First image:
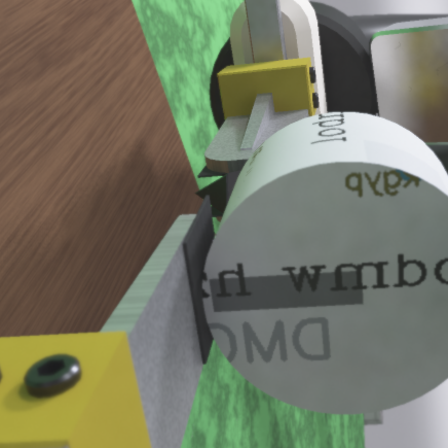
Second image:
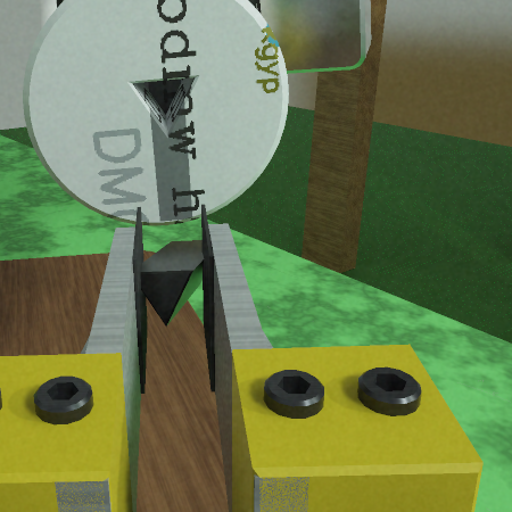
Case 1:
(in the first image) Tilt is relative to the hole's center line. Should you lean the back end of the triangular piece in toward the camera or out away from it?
toward
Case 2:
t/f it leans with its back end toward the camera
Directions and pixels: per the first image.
false
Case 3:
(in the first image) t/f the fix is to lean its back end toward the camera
true
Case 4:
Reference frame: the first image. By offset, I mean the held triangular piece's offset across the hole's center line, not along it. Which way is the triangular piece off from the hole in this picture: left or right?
left
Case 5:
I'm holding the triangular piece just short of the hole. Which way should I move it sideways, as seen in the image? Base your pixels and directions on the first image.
Right.
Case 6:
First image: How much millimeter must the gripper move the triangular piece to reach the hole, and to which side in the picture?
28.7 mm to the right
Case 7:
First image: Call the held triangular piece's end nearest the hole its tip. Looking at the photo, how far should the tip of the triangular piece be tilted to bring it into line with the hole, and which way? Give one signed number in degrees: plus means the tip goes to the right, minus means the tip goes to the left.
21°
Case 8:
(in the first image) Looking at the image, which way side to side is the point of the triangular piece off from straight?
Left
